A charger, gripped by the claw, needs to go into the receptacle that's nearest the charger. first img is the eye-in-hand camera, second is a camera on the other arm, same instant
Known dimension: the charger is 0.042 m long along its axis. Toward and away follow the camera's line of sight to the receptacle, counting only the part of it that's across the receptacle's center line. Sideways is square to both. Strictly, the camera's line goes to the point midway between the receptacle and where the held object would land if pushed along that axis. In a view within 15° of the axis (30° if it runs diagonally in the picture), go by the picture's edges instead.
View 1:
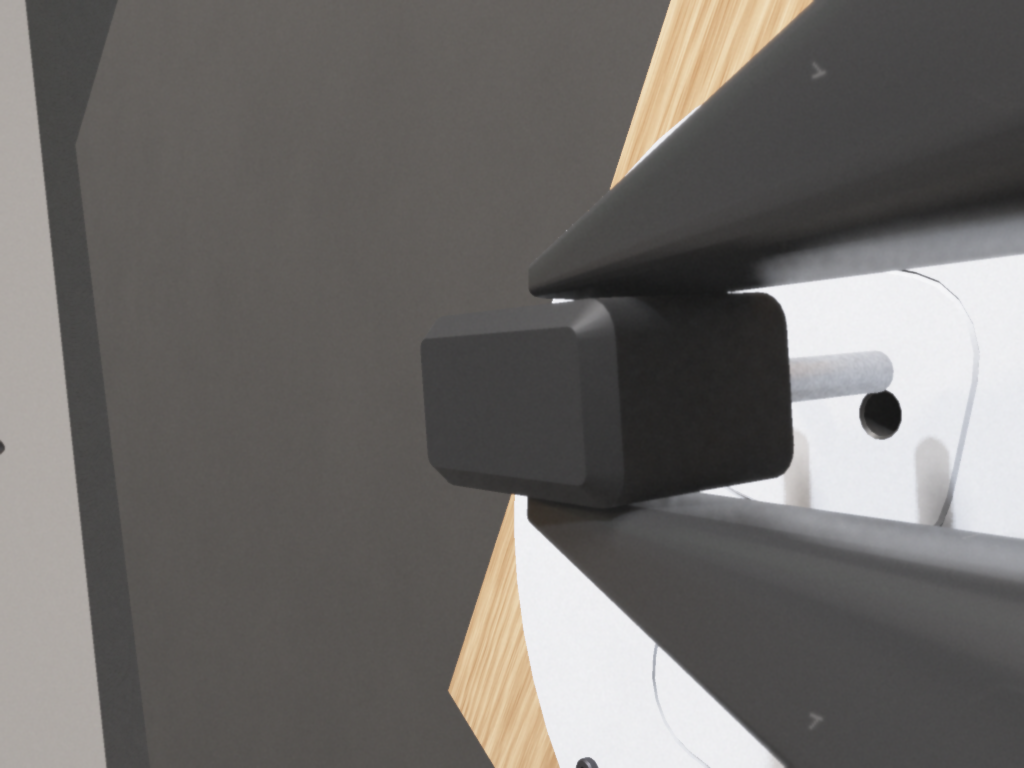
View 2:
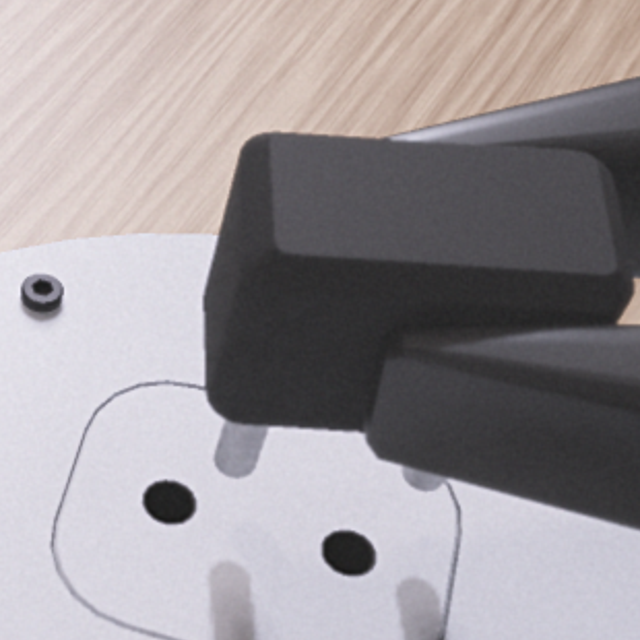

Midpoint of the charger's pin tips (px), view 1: (808, 372)
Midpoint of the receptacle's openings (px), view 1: (815, 393)
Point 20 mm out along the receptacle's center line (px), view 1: (692, 397)
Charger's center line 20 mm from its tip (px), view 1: (673, 386)
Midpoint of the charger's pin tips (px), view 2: (327, 469)
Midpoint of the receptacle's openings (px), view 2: (258, 527)
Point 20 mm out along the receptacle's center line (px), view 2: (299, 411)
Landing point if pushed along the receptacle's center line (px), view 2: (311, 511)
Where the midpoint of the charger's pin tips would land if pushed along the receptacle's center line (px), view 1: (854, 371)
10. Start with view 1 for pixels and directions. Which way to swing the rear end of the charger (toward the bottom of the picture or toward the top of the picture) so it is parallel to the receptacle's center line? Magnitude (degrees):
4 degrees up
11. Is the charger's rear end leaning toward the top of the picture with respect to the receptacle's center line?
No
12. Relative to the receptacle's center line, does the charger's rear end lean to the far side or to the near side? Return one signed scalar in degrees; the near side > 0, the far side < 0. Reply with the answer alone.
-1
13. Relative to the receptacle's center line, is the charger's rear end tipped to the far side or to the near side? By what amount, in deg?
1 degree to the far side
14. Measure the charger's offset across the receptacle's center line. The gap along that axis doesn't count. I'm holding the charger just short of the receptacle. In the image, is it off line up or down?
up
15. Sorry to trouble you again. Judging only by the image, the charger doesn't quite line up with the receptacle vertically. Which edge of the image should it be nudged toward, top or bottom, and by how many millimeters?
Bottom, 2.5 mm
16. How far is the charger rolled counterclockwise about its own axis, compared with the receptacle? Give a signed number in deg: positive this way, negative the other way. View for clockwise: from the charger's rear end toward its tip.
14
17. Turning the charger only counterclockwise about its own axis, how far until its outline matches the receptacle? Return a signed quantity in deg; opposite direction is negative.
-14
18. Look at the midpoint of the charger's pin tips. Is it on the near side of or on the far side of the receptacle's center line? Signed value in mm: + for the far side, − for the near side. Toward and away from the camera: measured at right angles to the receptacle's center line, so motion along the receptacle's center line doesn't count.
-5.7
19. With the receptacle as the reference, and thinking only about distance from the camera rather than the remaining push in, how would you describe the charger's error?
Closer to the camera than the target
